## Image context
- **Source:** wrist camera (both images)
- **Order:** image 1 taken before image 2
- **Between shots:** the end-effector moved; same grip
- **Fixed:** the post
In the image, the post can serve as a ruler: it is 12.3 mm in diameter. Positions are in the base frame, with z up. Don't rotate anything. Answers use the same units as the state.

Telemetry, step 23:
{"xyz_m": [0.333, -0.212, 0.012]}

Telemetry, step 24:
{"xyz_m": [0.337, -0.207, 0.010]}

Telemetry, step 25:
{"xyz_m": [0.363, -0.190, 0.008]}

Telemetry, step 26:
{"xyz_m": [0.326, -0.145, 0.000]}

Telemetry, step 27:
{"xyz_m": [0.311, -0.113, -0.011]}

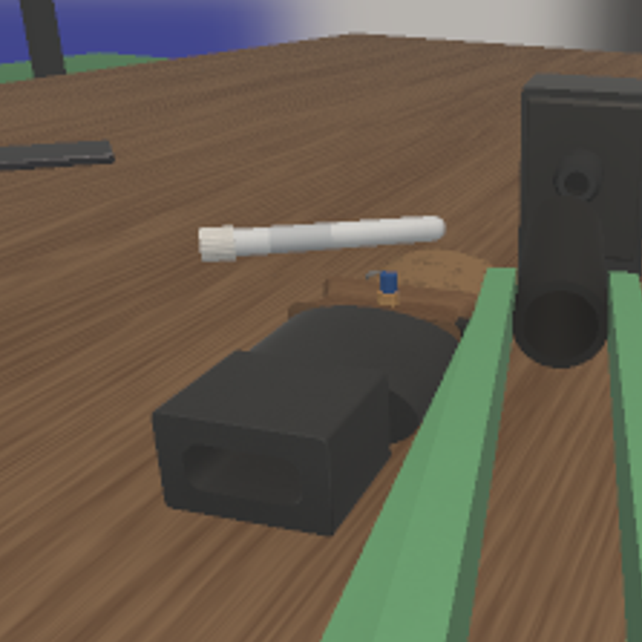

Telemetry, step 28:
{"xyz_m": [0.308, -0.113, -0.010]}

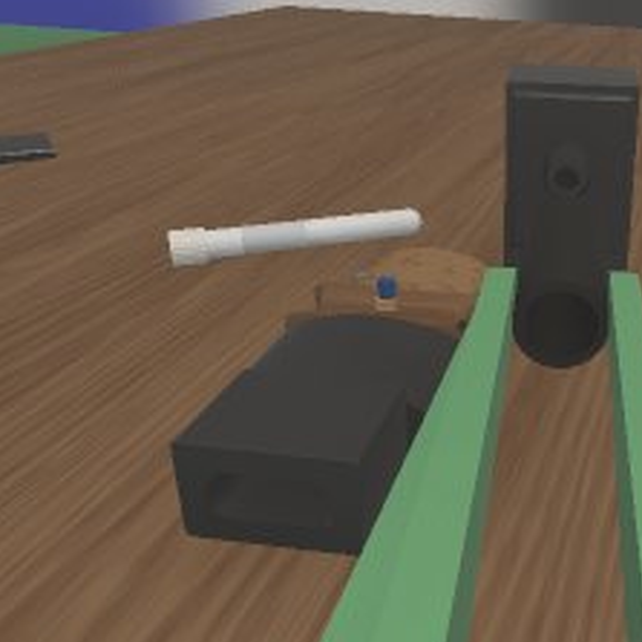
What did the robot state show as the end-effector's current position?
[0.308, -0.113, -0.010]
